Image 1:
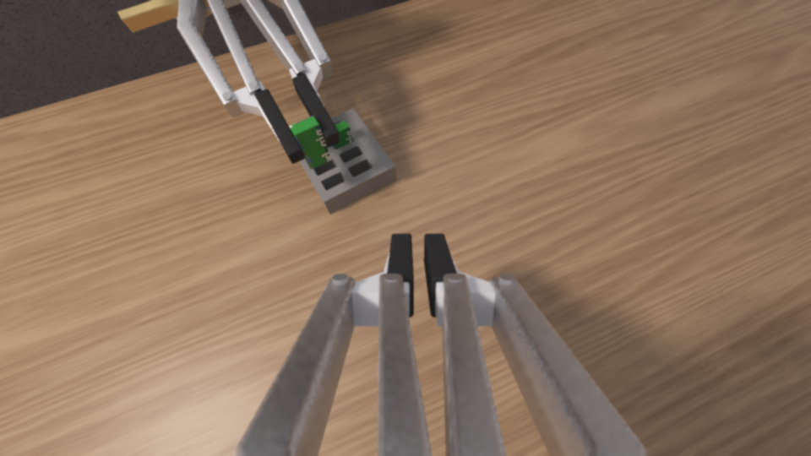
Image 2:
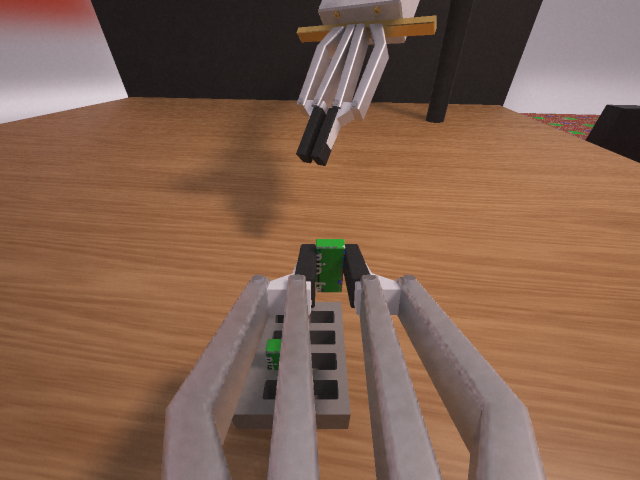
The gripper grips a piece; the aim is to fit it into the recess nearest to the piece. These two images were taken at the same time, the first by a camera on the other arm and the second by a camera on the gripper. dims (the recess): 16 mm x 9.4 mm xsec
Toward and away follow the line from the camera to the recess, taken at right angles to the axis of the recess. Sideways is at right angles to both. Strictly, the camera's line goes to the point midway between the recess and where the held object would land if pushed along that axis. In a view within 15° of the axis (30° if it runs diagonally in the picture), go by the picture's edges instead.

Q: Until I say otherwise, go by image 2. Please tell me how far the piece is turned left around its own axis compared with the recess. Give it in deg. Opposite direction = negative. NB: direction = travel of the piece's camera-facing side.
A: 0

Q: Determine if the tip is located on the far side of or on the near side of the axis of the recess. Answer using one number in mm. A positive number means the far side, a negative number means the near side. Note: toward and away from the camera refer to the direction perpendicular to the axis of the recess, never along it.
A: +0.4

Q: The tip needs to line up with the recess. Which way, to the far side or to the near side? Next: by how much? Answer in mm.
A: 0.4 mm to the near side

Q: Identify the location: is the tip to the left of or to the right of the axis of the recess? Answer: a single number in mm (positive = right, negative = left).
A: +4.0

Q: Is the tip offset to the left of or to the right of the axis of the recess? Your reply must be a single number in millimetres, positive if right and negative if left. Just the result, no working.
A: +4.0
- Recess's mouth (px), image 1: (333, 181)
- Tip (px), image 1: (318, 160)
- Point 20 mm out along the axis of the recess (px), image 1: (326, 163)
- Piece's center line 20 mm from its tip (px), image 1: (310, 139)
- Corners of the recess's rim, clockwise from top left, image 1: (320, 181), (340, 171), (346, 180), (326, 190)
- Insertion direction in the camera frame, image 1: [0.03, 0.44, 0.90]
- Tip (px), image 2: (328, 287)
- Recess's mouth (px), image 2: (321, 316)
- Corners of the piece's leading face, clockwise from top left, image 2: (316, 282), (341, 282), (342, 292), (316, 292)
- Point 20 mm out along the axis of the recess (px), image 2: (321, 295)
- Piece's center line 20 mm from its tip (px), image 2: (329, 261)
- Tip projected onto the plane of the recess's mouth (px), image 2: (328, 316)
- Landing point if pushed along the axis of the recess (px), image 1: (328, 183)
